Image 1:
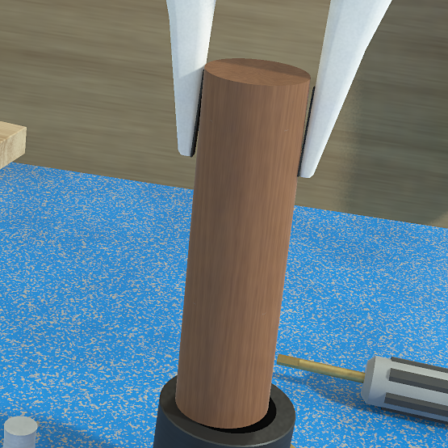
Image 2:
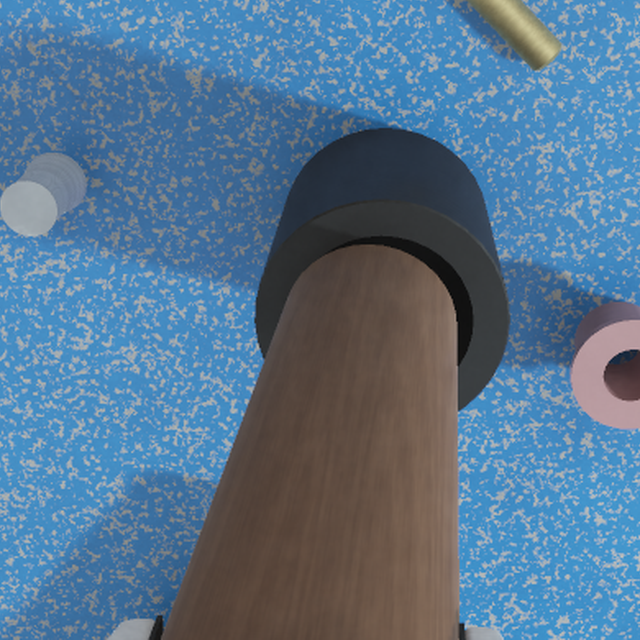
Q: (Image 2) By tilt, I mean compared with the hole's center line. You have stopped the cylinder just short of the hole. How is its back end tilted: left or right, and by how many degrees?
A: Left, 3°

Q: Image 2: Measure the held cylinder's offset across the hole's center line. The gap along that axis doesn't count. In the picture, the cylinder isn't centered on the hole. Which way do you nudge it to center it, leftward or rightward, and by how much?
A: Rightward, 2 mm
